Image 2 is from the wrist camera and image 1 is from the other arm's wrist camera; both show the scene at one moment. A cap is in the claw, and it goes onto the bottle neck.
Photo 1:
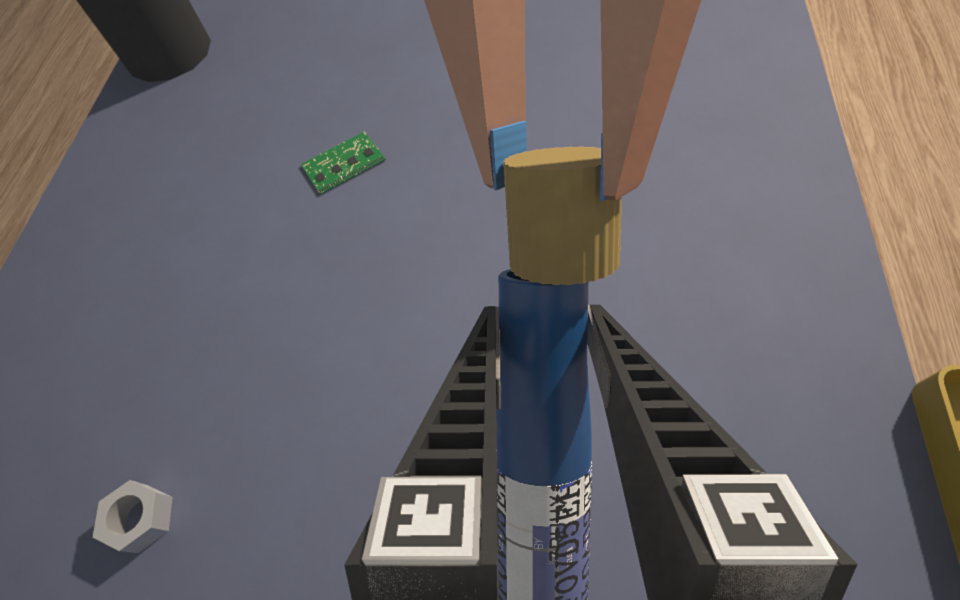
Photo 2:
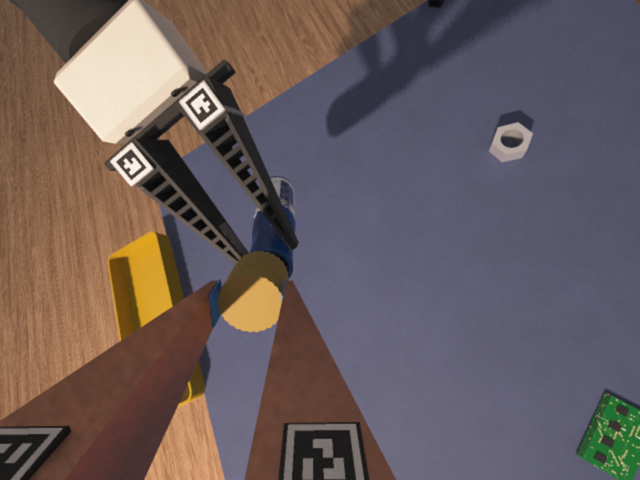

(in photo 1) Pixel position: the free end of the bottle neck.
(543, 273)
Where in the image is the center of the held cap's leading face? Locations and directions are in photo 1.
(563, 263)
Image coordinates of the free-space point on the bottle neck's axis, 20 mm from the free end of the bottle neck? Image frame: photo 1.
(543, 206)
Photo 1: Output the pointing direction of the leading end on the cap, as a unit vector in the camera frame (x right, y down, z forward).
[0.08, 0.91, 0.41]
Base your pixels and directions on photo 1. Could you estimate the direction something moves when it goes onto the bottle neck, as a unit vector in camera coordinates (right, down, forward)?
[0.02, 0.97, 0.24]
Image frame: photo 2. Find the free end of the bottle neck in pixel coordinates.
(270, 269)
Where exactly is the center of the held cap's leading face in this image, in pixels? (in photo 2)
(260, 276)
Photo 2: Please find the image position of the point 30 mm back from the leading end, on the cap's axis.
(251, 303)
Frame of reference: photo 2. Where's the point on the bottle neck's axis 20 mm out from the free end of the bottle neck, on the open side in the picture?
(268, 290)
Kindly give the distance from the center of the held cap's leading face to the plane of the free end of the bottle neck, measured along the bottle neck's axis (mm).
3 mm
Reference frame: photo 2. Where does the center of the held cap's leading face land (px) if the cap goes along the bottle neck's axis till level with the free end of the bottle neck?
(261, 273)
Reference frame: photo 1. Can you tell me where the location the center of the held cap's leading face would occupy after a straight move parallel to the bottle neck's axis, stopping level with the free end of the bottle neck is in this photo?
(563, 274)
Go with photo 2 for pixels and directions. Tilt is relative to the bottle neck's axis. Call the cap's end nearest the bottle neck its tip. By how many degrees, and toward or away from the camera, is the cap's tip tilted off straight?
9 degrees, away from the camera.
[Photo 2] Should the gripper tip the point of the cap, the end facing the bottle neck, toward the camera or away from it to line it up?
Toward the camera
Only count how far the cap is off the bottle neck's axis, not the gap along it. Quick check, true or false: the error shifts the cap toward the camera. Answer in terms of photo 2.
False
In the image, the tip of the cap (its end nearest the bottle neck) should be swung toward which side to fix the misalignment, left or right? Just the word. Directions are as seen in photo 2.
left
